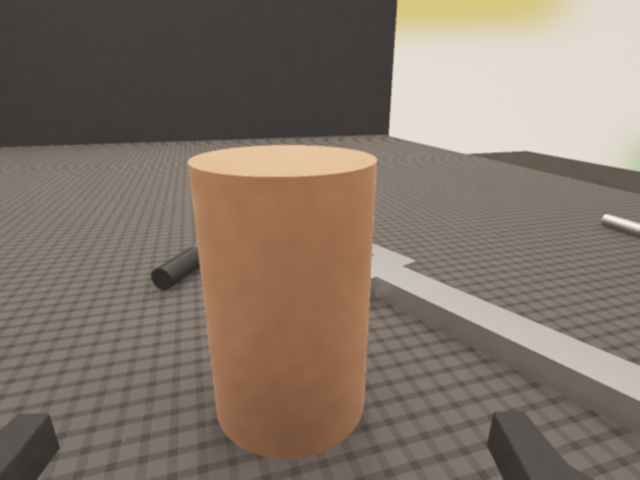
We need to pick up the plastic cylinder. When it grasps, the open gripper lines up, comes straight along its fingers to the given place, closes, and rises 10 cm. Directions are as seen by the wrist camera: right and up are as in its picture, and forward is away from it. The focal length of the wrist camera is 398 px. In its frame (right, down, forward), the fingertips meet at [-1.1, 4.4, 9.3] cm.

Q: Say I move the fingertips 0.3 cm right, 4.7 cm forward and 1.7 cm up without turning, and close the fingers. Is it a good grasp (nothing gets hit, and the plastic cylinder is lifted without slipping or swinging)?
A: No

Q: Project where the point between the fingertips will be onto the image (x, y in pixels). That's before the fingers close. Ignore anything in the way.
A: [296, 318]

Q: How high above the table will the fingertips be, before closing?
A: 5.1 cm
